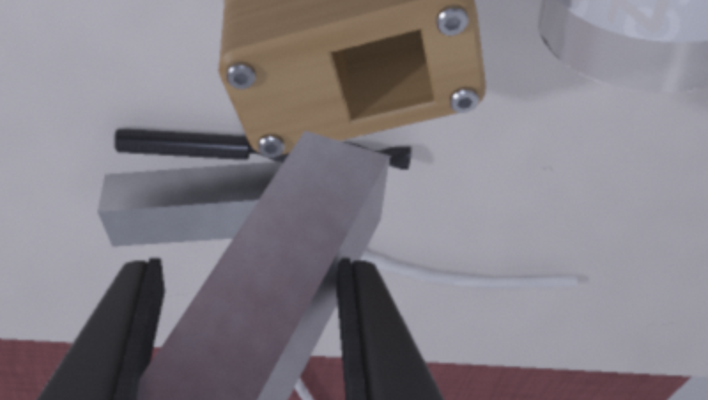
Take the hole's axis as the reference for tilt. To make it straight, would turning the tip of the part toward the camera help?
Yes
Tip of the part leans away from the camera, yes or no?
Yes
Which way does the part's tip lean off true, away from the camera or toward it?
Away
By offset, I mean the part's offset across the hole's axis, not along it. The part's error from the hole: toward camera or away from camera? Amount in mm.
Away from camera, 2.2 mm.
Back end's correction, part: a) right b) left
a
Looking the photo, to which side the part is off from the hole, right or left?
Left
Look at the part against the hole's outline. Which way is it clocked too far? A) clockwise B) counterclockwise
A
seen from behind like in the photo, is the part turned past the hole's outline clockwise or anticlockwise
clockwise
